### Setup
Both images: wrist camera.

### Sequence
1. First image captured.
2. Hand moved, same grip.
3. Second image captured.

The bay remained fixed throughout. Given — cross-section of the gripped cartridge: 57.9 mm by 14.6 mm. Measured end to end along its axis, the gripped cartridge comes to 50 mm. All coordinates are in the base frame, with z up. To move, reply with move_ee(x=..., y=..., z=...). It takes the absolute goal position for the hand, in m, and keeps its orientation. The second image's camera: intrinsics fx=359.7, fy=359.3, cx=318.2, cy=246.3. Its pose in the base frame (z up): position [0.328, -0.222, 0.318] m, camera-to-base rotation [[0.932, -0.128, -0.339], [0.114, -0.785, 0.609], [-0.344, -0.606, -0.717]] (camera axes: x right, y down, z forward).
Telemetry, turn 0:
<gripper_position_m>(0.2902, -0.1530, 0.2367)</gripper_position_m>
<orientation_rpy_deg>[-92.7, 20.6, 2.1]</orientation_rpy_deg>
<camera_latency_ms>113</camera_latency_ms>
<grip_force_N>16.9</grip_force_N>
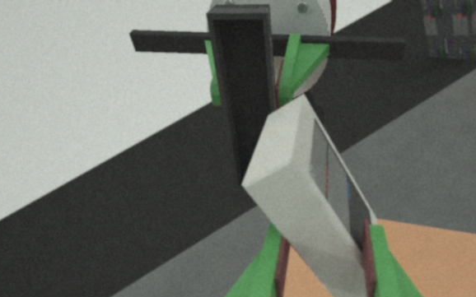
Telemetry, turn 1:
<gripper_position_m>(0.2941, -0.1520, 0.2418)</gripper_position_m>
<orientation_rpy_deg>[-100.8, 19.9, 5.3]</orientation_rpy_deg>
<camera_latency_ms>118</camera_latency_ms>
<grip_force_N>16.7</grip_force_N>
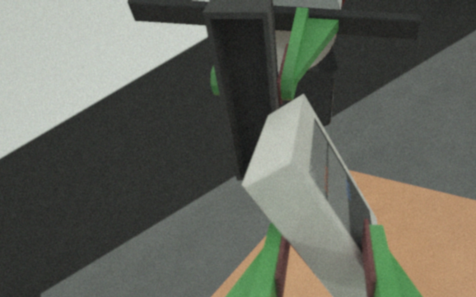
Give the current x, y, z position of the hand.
(0.2941, -0.1520, 0.2418)
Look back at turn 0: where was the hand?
(0.2902, -0.1530, 0.2367)
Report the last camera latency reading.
118 ms
